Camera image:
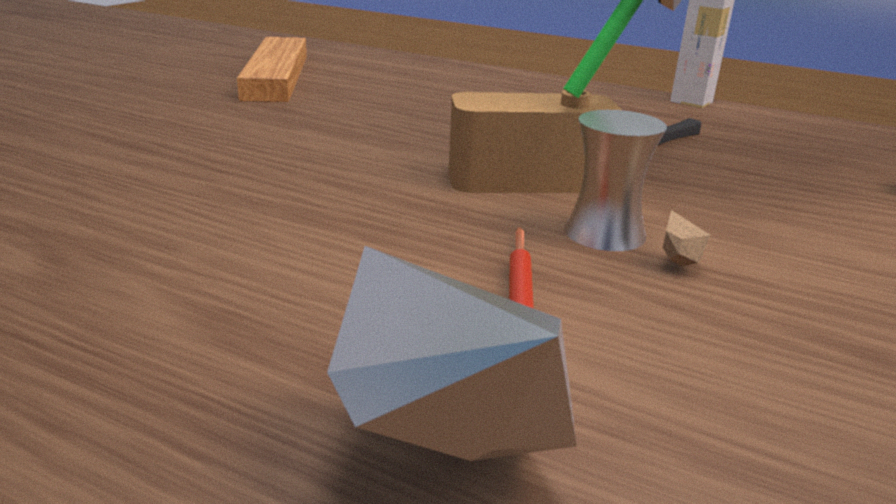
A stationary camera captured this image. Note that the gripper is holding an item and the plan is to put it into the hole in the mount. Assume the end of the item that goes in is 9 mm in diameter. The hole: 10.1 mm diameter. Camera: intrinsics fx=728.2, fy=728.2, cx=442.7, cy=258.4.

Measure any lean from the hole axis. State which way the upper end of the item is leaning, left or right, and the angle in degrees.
Right, 27.1 degrees
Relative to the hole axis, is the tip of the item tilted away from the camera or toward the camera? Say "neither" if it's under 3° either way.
Toward
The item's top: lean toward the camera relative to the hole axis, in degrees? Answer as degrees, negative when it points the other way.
-20.0
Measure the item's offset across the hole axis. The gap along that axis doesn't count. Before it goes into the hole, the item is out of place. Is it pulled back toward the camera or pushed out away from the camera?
Pulled back
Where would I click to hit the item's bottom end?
(570, 93)
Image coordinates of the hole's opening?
(576, 92)
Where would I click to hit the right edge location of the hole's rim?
(586, 93)
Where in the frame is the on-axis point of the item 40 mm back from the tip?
(618, 20)
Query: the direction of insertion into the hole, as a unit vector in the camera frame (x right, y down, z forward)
[-0.04, 0.88, 0.46]
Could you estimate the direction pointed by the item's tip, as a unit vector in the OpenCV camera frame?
[-0.54, 0.82, 0.19]
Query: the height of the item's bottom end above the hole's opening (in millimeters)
2.6 mm
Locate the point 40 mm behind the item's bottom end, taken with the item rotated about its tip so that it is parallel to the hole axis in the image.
(581, 7)
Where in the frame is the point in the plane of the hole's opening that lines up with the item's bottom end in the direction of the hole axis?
(570, 98)
